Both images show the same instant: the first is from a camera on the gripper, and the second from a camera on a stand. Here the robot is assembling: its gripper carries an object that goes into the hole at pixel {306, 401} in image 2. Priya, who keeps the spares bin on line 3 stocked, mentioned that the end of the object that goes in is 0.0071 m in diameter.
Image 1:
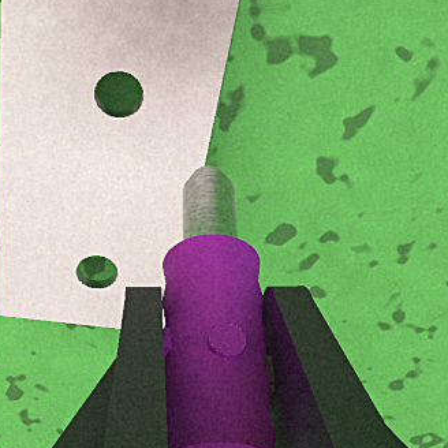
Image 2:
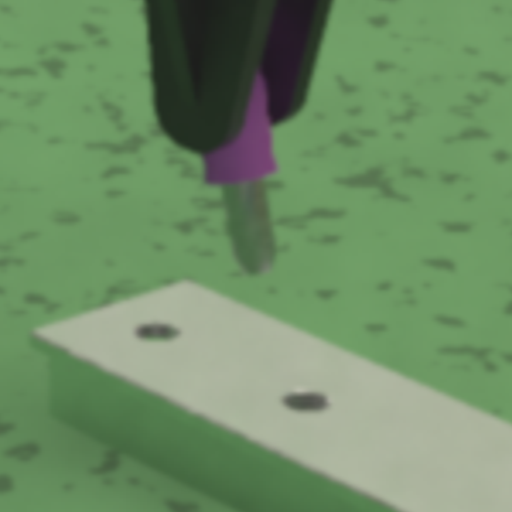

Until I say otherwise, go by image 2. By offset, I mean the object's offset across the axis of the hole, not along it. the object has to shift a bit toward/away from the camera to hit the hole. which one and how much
away, 10.0 mm
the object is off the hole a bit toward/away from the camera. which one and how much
toward, 10.0 mm
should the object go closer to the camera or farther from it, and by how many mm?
farther from the camera, 10.0 mm
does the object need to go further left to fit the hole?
no
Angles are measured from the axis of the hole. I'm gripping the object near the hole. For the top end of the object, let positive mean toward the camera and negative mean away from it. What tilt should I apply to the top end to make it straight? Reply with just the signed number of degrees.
11
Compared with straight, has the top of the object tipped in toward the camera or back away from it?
It has tipped 11 degrees back away from the camera.
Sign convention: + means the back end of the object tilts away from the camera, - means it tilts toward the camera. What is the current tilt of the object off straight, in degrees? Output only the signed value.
+11
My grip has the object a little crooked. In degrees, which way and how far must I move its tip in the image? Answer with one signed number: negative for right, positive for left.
12°
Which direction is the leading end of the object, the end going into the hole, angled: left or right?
right
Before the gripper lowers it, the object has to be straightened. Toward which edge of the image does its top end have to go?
Right
